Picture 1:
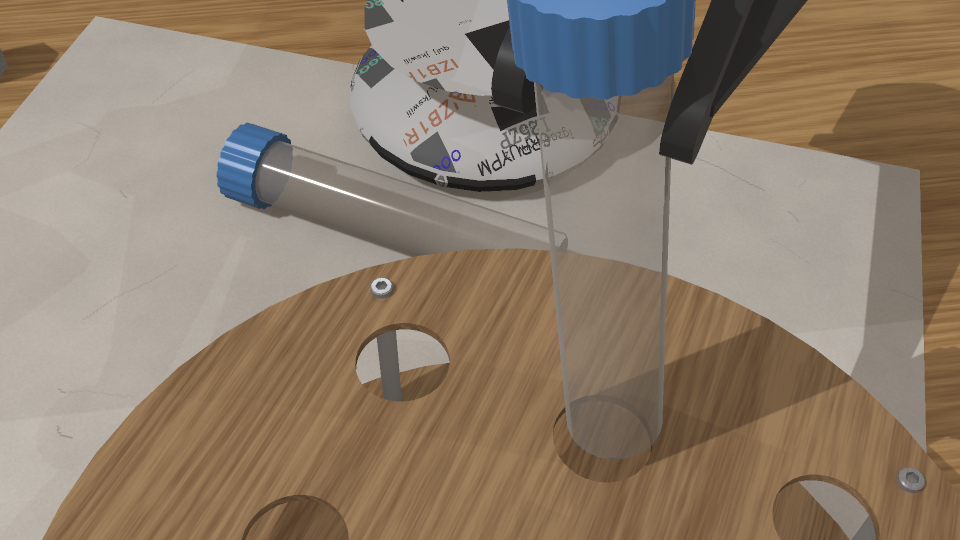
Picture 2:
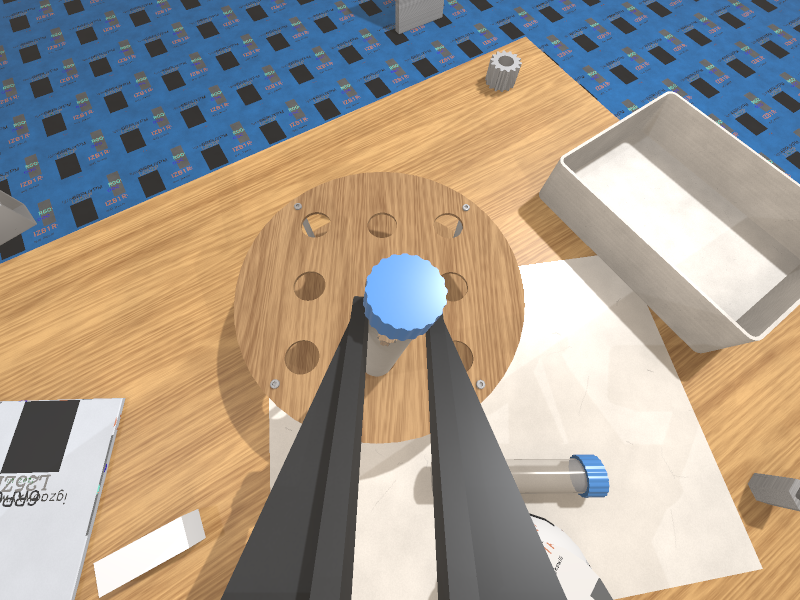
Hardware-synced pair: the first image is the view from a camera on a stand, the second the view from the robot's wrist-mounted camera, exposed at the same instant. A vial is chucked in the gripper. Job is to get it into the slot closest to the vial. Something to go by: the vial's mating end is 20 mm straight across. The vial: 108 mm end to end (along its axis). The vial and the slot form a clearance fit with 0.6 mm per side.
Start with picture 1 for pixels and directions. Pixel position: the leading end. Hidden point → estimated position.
[614, 420]
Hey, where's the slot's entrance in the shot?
[602, 437]
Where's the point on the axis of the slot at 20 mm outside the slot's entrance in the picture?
[613, 386]
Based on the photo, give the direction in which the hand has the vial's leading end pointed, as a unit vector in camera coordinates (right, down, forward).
[0.12, 0.66, 0.74]
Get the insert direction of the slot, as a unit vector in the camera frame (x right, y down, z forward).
[-0.02, 0.63, 0.77]
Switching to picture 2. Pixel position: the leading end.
[376, 359]
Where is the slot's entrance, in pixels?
[379, 357]
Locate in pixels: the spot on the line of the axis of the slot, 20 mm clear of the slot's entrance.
[377, 350]
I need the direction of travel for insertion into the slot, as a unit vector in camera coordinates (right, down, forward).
[-0.01, 0.35, 0.94]
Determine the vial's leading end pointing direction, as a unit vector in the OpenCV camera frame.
[-0.15, 0.36, 0.92]
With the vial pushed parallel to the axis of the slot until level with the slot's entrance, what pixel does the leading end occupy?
[377, 361]
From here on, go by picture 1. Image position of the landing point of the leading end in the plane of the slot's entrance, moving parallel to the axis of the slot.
[611, 430]
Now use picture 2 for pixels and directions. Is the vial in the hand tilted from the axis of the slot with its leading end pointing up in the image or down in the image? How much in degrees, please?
1° down
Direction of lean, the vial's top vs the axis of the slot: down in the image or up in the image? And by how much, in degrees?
1° up
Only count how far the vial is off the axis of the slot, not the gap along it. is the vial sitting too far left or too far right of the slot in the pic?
too far left
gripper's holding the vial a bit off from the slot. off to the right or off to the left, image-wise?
to the left
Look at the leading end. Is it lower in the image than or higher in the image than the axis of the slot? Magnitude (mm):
2.3 mm lower
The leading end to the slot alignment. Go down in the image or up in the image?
up
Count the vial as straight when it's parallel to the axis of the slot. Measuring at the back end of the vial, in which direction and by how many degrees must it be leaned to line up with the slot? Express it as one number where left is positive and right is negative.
+8°
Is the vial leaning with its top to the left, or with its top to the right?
Top to the right
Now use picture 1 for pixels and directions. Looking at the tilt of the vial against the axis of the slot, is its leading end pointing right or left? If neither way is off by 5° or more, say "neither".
right
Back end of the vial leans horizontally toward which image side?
Left
